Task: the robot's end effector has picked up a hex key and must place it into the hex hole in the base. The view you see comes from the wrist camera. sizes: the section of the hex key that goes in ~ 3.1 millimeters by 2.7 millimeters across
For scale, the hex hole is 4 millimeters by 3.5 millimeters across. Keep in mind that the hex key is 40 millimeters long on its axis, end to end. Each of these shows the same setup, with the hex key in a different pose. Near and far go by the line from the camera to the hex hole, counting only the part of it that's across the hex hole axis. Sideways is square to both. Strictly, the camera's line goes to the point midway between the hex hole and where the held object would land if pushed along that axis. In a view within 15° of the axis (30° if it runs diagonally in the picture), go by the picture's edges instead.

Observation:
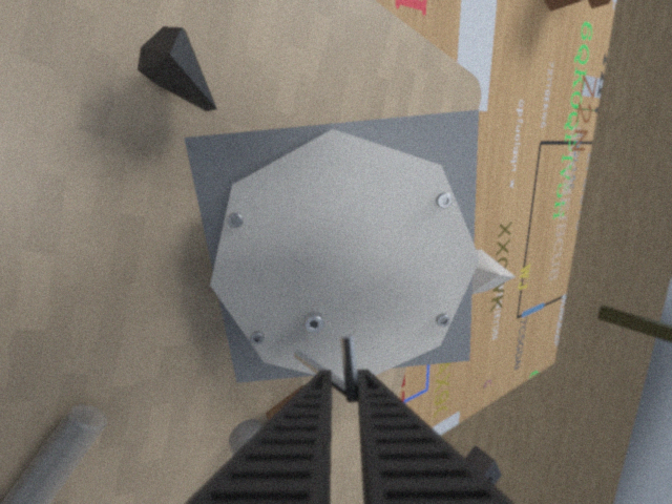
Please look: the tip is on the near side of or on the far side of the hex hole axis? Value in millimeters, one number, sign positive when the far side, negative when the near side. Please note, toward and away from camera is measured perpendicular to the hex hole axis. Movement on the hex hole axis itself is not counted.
-5.3

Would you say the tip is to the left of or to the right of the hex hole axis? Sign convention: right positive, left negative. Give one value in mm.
-5.0

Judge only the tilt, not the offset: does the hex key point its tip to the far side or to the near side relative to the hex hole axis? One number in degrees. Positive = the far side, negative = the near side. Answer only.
+22
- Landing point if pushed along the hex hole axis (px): x=302, y=312

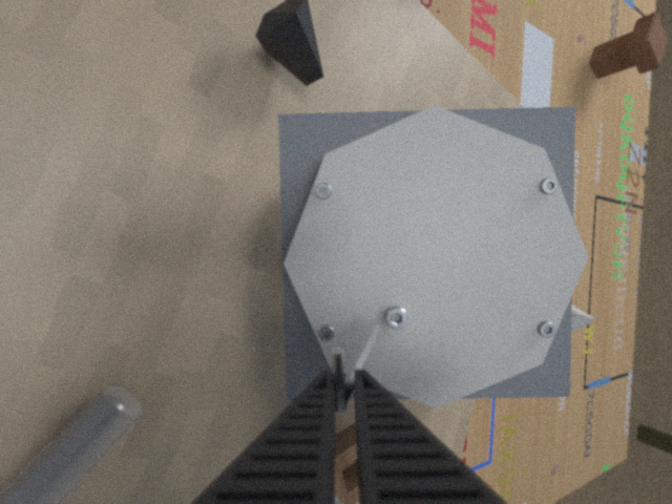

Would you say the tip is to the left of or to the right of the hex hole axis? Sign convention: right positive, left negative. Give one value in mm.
-7.5

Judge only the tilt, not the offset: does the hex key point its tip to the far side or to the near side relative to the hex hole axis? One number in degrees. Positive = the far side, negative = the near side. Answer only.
-2
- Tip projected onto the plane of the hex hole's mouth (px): x=374, y=321

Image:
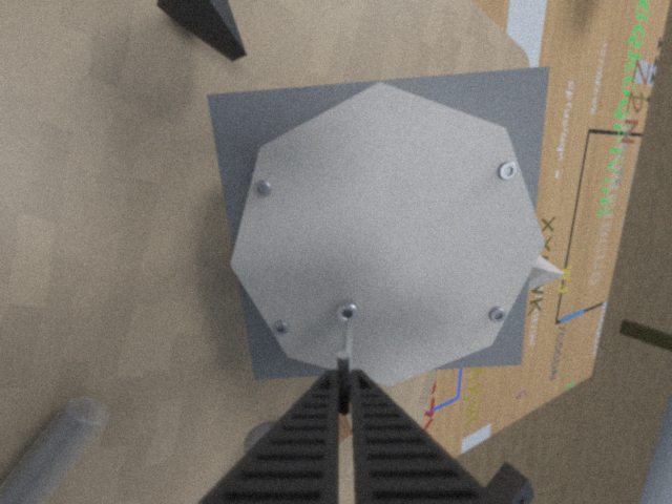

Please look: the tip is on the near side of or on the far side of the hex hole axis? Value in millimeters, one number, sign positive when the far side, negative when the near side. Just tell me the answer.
-1.1

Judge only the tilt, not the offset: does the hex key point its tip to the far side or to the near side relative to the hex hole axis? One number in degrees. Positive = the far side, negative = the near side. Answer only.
0
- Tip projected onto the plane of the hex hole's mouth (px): x=347, y=311

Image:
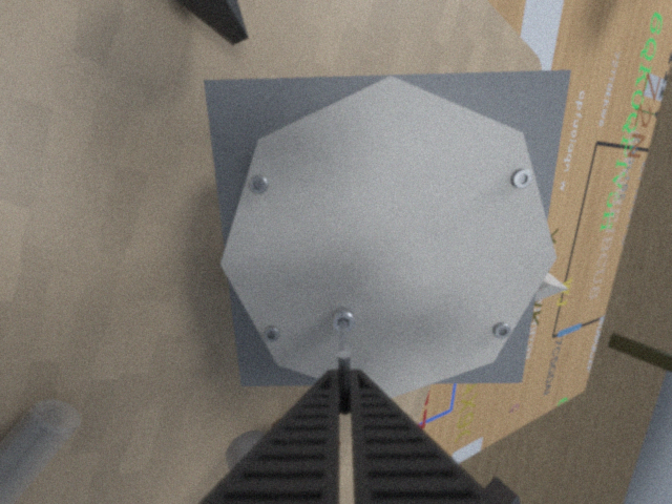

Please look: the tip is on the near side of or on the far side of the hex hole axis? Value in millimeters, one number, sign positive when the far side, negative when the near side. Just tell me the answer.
0.0

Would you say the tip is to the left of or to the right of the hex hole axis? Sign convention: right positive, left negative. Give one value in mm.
0.0

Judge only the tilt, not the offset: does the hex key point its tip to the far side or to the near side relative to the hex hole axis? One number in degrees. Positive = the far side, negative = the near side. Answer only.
0
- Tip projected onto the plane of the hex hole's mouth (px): x=343, y=323

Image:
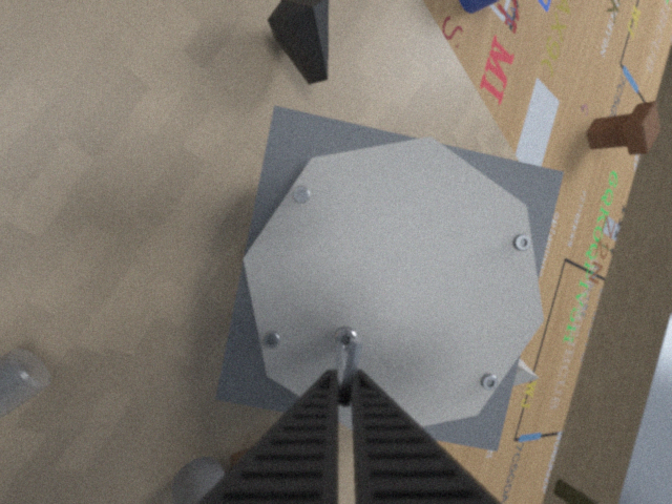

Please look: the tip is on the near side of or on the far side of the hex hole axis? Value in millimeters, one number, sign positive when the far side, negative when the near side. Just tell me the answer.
+0.2

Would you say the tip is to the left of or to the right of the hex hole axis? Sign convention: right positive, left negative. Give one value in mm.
-2.5

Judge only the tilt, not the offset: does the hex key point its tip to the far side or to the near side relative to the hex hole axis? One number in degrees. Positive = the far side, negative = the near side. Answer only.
0
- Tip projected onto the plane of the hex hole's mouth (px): x=338, y=342

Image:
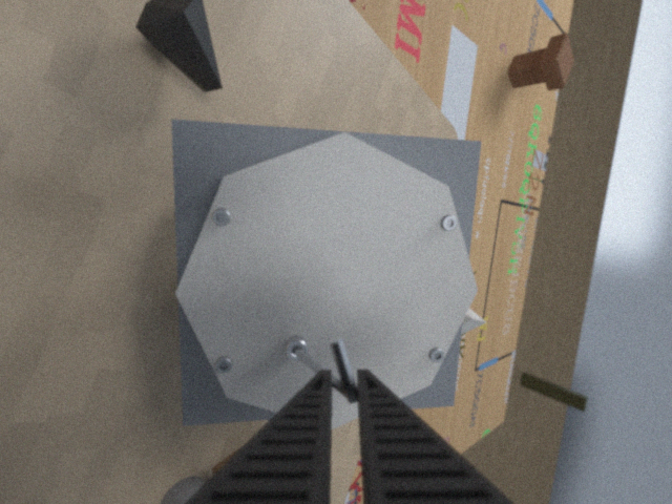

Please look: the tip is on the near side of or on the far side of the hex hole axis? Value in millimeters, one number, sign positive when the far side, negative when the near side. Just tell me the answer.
-2.6

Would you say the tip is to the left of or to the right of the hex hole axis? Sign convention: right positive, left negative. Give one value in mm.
+0.6

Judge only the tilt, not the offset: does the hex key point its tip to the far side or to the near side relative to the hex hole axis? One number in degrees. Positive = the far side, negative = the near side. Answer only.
+9
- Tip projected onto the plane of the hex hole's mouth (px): x=297, y=343

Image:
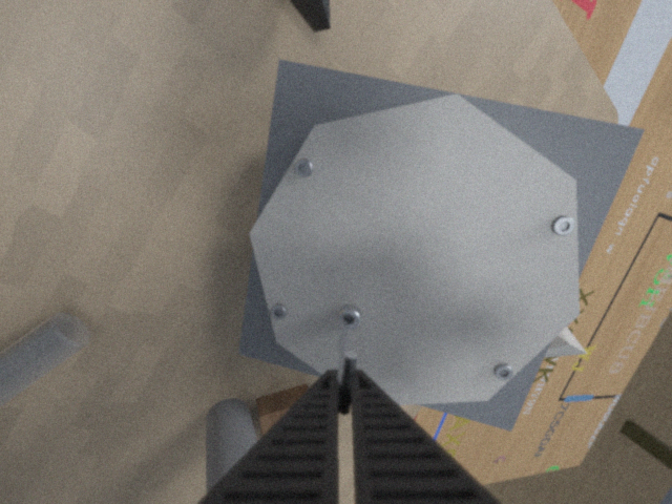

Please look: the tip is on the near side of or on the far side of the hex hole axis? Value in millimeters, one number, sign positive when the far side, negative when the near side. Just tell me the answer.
+0.6

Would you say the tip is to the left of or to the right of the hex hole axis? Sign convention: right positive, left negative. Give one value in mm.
-1.5
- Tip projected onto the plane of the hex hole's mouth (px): x=344, y=320

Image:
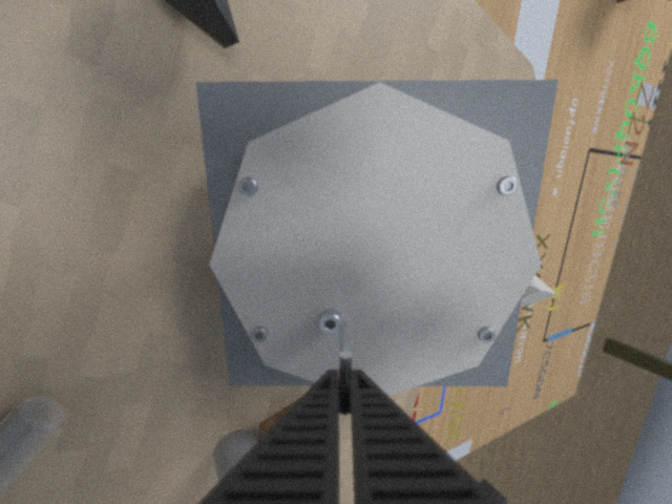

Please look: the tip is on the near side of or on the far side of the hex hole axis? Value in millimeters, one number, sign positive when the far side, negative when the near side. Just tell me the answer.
-1.3

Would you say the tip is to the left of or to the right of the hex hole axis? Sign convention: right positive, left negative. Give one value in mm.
+4.4

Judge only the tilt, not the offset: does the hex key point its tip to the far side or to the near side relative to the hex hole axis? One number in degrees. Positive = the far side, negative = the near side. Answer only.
0
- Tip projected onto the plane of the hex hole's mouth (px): x=343, y=321
